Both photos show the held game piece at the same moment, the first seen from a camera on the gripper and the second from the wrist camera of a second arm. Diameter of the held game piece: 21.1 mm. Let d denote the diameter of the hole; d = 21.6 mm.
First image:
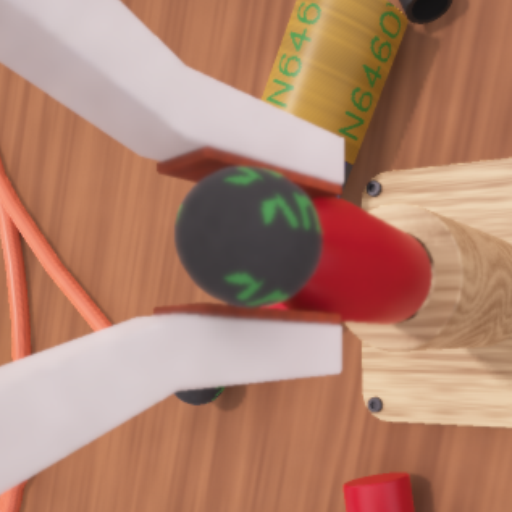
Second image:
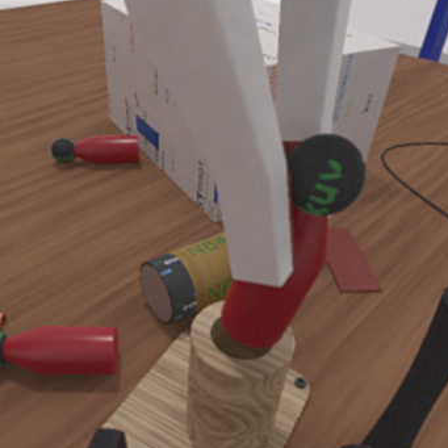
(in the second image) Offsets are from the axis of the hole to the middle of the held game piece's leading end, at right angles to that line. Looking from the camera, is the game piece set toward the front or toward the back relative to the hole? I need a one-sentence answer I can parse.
It is set toward the front.
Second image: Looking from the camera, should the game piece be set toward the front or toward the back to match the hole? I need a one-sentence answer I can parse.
It should be set toward the back.
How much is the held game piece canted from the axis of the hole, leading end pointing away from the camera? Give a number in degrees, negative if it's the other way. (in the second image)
3.2
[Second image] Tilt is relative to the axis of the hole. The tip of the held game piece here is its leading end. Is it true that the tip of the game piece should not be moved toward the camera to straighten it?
No
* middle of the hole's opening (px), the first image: (393, 277)
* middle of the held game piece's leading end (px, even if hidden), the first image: (385, 276)
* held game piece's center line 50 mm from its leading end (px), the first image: (273, 244)
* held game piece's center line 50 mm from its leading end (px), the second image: (313, 196)
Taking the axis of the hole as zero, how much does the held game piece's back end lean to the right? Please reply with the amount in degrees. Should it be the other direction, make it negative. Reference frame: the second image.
10.5
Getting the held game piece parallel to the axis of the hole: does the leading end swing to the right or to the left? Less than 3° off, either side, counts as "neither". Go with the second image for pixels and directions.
right
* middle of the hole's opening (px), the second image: (242, 334)
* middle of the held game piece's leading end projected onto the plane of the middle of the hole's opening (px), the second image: (249, 339)
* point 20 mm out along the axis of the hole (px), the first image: (346, 269)
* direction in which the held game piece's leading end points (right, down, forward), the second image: [-0.20, 0.68, 0.71]
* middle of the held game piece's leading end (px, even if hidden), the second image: (252, 321)
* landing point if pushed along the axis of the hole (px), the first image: (404, 279)
